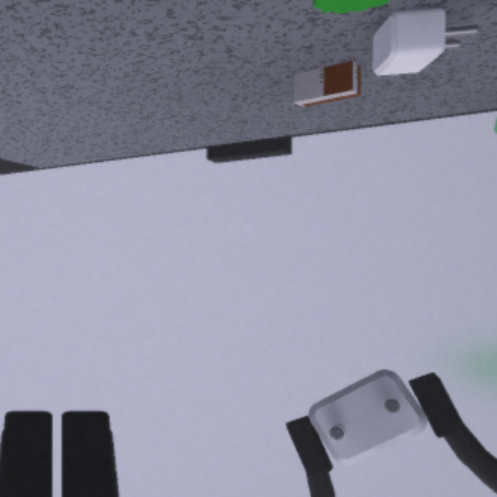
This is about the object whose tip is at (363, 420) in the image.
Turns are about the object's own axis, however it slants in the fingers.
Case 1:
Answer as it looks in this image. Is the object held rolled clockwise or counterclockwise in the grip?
counterclockwise
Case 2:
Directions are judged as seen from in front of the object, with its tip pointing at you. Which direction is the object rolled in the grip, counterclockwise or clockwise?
counterclockwise
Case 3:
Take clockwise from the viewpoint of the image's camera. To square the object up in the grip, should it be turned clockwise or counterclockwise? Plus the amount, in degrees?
clockwise, 7.8 degrees
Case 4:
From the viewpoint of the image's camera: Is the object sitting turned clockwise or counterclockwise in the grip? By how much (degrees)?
counterclockwise, 7.8 degrees
